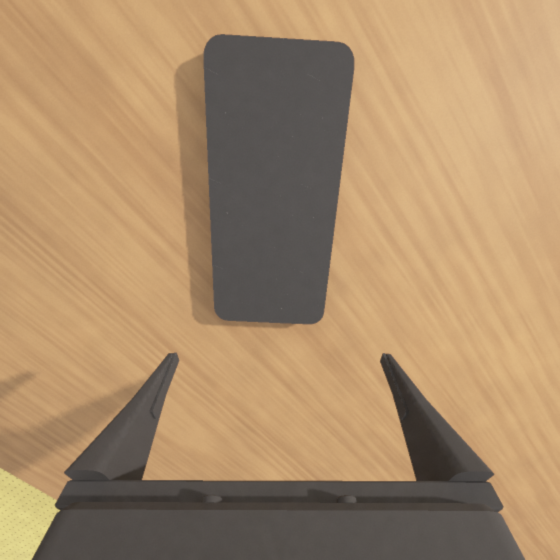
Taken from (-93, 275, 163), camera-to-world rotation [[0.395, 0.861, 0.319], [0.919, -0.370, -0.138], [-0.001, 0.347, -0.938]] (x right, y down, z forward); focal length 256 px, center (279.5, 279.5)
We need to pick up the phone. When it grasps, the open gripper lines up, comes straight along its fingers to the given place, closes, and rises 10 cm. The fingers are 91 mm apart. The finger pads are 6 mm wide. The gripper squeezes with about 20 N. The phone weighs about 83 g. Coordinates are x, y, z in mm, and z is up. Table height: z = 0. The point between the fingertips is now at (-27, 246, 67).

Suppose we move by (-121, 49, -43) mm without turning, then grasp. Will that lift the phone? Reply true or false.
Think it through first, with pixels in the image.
Open fingertips: (167, 39) and (379, 40)
Their height above the table: 24 mm
Way in: clear.
Between the pads: nothing. They close 15 mm short of it.
Answer: false

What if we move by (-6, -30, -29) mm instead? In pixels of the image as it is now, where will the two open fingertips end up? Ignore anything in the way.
(147, 333) and (308, 334)

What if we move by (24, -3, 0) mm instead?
(198, 397) and (387, 398)
